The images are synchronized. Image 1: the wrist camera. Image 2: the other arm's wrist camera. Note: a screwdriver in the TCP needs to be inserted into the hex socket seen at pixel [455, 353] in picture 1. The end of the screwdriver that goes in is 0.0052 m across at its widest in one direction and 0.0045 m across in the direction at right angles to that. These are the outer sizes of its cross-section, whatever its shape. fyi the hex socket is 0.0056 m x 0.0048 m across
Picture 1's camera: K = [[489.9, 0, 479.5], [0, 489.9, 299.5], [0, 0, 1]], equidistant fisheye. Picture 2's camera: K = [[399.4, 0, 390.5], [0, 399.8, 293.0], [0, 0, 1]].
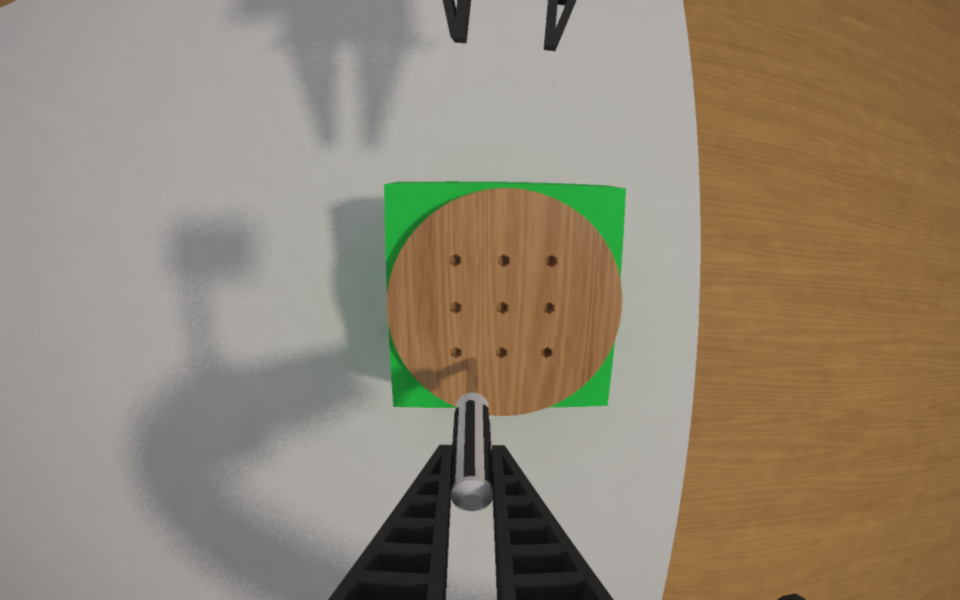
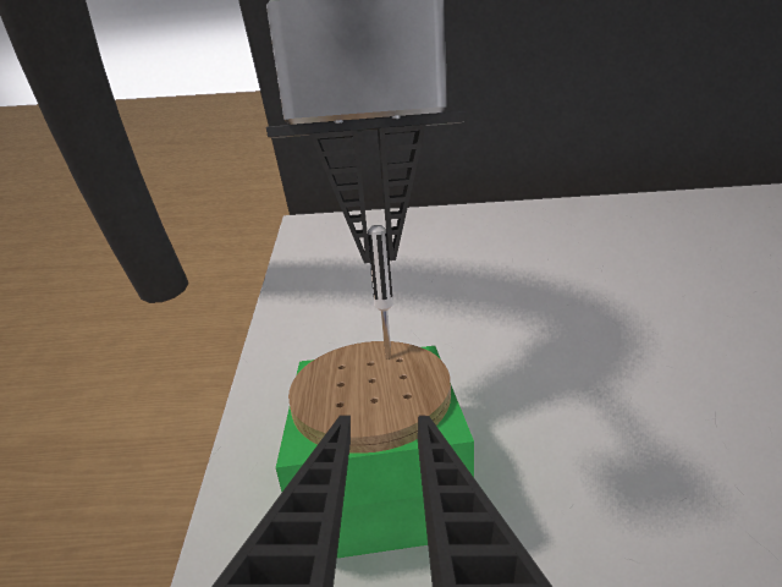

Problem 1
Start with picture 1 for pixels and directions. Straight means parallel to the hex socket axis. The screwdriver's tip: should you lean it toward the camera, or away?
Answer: away
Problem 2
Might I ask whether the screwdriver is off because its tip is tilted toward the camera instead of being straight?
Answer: Yes
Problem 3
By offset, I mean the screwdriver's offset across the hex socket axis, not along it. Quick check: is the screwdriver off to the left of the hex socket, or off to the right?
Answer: It's off to the right.
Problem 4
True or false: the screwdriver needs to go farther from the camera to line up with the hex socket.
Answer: False
